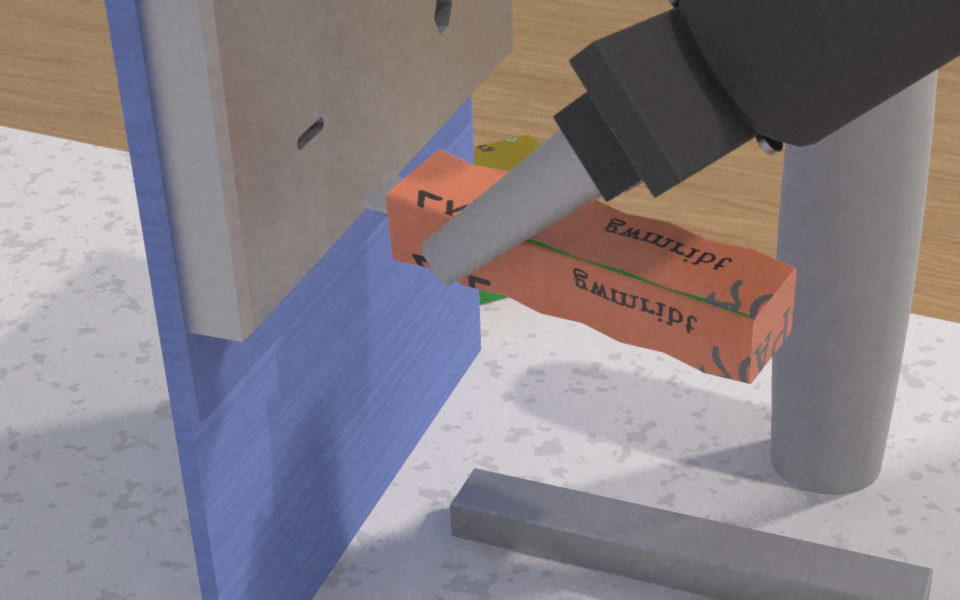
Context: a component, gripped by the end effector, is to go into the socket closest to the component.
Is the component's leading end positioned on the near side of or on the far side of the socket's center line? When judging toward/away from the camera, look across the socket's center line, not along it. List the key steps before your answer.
Tip at [379, 191], socket at [310, 133]
Gap along the axis ≈ 11.2 mm
Pushed straight in, it lands at [327, 184]
Its miss has a component of 23.5 px to the far side
Scale that way ≈ 2.18 px/mm
Offset = 23.5 / 2.18 = 10.8 mm
So: Far side

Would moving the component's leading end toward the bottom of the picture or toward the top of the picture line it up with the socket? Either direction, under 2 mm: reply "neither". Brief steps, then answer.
Tip at [379, 191], socket at [310, 133]
Gap along the axis ≈ 11.2 mm
Pushed straight in, it lands at [327, 184]
Its miss has a component of 48.3 px toward the bottom of the picture
Scale that way ≈ 5.14 px/mm
Offset = 48.3 / 5.14 = 9.4 mm
So: Up

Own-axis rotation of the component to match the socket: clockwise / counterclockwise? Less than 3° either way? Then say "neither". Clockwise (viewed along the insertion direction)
Clockwise

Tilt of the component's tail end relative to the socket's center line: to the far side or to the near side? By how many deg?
Near side, 10°

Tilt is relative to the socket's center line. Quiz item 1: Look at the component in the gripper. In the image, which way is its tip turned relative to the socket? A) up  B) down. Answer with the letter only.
A

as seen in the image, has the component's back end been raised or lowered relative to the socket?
it's been lowered.

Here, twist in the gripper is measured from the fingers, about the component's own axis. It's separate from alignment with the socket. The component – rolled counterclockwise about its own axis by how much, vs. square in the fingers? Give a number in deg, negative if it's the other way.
14
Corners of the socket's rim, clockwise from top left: [296, 139], [322, 114], [324, 127], [298, 152]
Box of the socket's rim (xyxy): [296, 114, 324, 152]
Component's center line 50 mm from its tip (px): [600, 267]
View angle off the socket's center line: 65°
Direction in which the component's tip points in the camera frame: [-0.83, -0.31, 0.46]
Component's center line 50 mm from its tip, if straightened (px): [625, 226]
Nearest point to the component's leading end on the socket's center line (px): [364, 140]
